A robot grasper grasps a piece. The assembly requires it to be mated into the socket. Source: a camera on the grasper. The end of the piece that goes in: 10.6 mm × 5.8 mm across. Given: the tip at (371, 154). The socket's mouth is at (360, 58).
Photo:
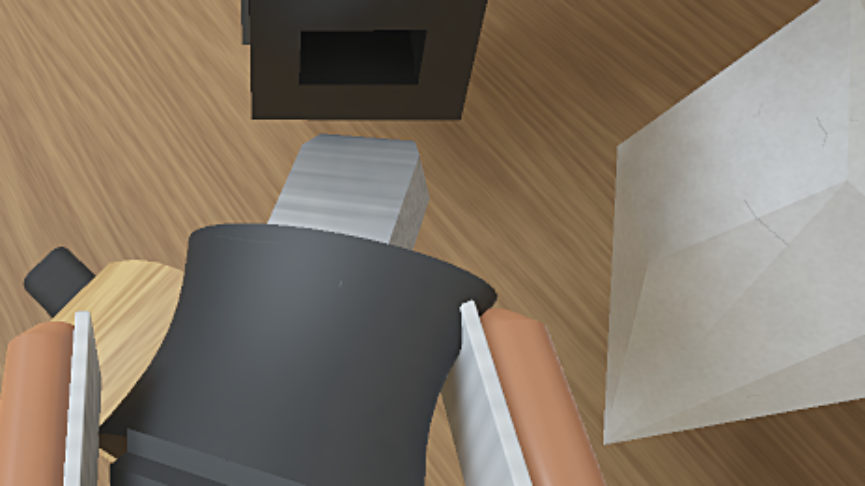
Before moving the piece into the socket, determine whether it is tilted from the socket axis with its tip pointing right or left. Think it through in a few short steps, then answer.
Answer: Tip at (371, 154)
30 mm back along its center line: (253, 462)
If it were straight, that would be at (401, 474)
The difference has a component of 150.0 px left
At about 14.47 px/mm, that's 150.0 / 14.47 = 10.4 mm
Its back end leans asin(10.4 / 30) = 20° that way, so its tip points right
So: right
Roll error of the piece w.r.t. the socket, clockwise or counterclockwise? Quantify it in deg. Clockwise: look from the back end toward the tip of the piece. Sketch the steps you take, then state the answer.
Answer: Across its tip, its midline runs from (326, 150) to (419, 158)
Matched to the socket, that would run from (325, 142) to (419, 167)
So it's rolled about 16° counterclockwise
So: 16 deg counterclockwise
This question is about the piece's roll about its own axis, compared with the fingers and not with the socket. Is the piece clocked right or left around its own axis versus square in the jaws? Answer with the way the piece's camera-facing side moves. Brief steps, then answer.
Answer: Across its tip, its midline runs from (326, 150) to (419, 158)
Square in the fingers, that would run from (325, 139) to (418, 169)
So it's rolled about 21° left
So: left
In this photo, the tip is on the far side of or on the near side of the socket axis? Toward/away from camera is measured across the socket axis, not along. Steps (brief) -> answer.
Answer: Tip at (371, 154), socket at (360, 58)
Gap along the axis ≈ 10.8 mm
Pushed straight in, it lands at (364, 76)
Its miss has a component of 18.1 px to the far side
Scale that way ≈ 7.82 px/mm
Offset = 18.1 / 7.82 = 2.3 mm
So: far side
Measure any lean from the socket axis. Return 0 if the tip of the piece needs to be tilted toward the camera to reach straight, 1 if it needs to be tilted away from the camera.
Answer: 1
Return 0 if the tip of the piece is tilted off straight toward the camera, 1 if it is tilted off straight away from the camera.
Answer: 0
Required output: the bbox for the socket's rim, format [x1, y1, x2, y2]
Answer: [298, 29, 427, 85]
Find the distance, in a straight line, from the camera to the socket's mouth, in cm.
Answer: 8.8 cm
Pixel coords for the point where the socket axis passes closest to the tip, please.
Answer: (367, 136)
